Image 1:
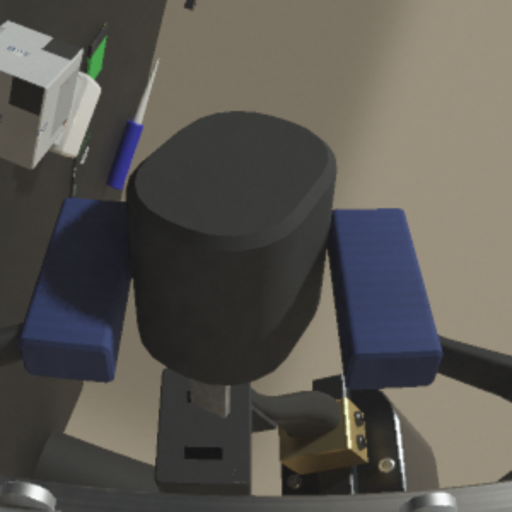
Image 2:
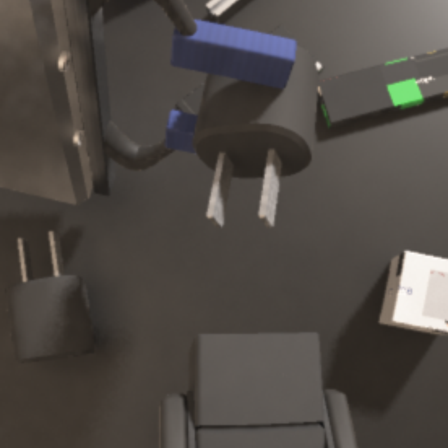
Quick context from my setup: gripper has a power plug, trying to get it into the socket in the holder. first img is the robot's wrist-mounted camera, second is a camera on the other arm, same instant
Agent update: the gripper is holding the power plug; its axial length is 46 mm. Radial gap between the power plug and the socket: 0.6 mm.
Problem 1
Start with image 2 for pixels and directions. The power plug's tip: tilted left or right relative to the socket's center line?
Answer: Left
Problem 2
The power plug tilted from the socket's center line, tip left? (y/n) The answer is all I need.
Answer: Yes
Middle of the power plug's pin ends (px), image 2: (239, 223)
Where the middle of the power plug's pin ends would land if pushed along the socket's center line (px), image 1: (232, 436)
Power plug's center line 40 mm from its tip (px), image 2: (261, 85)
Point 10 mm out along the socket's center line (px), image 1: (201, 406)
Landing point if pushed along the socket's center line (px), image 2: (244, 337)
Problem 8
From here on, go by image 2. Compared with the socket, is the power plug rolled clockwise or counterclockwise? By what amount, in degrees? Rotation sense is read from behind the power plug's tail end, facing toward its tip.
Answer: Clockwise, 28 degrees
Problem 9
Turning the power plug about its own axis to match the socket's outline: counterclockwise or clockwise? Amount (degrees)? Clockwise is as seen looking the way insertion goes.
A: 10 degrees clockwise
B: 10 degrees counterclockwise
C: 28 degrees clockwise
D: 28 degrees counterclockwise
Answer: D
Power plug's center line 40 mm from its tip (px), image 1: (233, 202)
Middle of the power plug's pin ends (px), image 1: (229, 382)
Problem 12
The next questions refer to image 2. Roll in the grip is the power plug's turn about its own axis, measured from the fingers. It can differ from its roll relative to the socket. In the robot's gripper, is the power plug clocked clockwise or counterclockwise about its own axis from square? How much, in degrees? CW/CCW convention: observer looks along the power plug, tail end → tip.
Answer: Clockwise, 28 degrees
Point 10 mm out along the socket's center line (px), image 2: (249, 299)
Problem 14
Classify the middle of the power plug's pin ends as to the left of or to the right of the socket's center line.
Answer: Left
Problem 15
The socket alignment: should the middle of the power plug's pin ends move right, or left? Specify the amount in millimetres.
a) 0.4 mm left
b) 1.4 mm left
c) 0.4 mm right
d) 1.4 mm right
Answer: d
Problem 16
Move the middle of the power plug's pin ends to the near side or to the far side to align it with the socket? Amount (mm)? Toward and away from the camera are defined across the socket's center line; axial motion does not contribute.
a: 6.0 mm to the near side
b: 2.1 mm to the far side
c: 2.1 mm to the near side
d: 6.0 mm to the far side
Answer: d
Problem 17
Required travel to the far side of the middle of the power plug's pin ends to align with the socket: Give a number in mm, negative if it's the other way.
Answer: 6.0
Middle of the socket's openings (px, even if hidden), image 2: (251, 342)
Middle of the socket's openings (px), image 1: (204, 424)
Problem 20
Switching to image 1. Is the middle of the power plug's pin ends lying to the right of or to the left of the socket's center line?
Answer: Right
